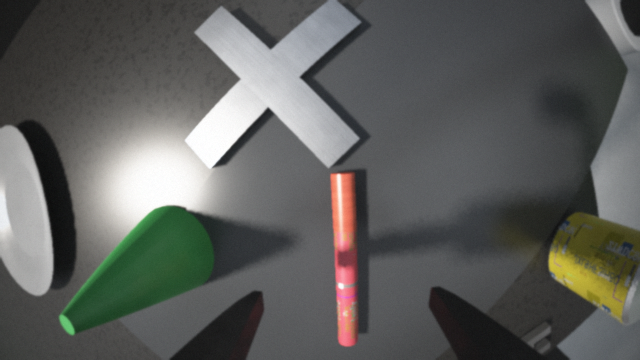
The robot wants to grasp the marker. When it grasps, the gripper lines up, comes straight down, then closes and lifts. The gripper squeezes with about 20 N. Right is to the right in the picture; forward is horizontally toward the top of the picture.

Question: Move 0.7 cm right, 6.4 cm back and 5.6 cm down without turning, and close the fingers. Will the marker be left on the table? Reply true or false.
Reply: false

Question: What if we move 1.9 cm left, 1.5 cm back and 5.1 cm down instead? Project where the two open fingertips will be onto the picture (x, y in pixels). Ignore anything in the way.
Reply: [254, 281] and [380, 282]

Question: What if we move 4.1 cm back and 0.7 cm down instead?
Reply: [271, 347] and [416, 343]
